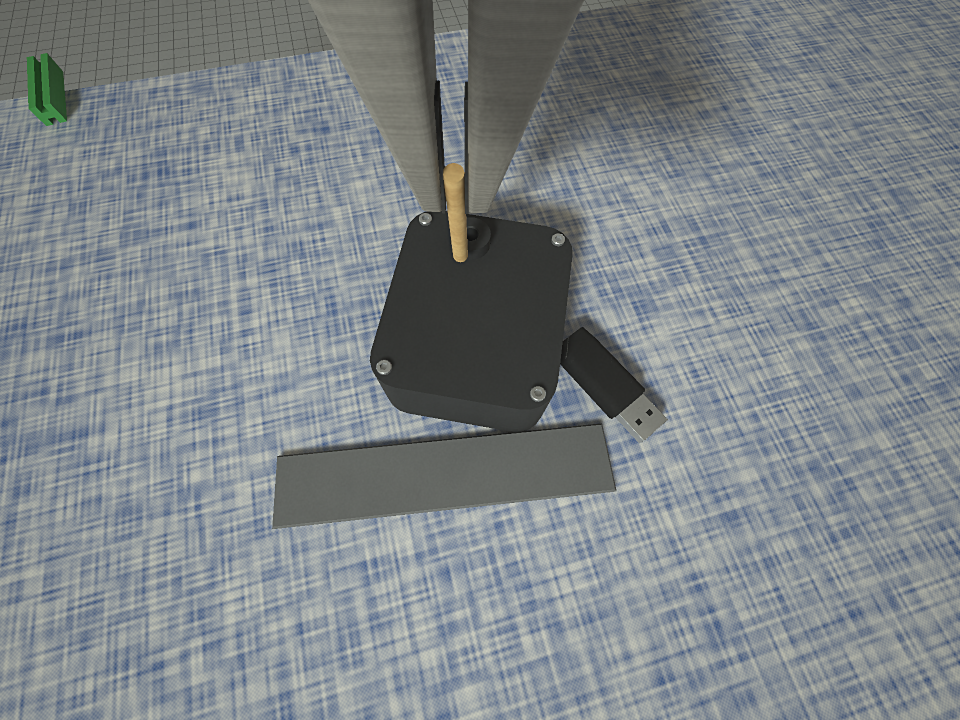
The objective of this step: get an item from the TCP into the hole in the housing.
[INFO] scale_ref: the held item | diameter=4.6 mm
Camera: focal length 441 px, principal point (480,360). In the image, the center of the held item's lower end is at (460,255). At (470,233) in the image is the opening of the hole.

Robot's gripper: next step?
Tilt the item's upper end 12° away from the camera, pivoting on its tip. Shift the item 3.3 mm right and 12.2 mm away from the camera. Then slide it straight in.
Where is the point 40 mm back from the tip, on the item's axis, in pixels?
(454,179)
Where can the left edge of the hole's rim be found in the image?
(462,233)
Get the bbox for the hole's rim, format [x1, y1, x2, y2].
[462, 227, 478, 240]
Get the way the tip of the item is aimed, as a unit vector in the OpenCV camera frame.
[-0.01, 0.18, 0.98]
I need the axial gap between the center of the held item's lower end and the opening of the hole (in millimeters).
5.2 mm
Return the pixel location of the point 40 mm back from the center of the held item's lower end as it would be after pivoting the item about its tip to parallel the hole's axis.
(456,147)
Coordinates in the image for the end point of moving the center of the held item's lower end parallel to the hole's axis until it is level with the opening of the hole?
(460,265)
